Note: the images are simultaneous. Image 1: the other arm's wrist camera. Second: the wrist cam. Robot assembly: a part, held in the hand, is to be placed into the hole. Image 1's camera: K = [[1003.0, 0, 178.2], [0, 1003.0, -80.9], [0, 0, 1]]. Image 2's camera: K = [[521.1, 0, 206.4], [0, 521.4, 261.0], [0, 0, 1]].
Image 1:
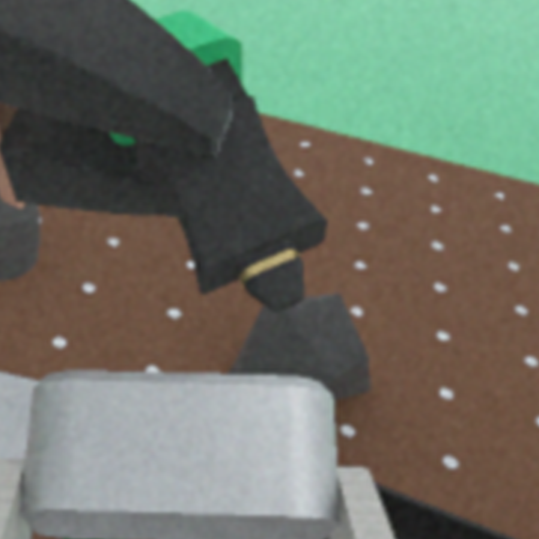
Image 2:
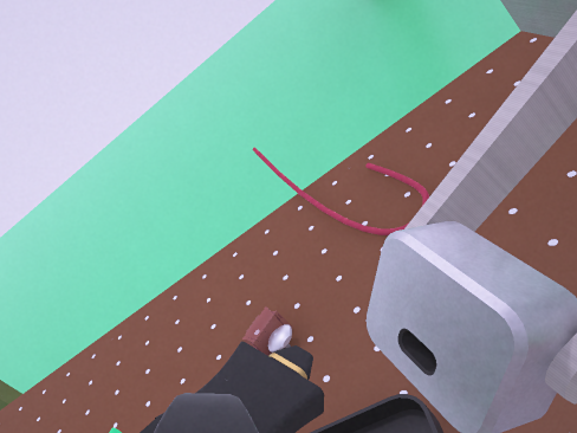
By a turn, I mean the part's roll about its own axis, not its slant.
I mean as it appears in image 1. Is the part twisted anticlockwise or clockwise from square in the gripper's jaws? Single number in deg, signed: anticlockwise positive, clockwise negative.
-2

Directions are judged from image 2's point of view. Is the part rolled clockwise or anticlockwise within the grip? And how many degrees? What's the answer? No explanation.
2° anticlockwise
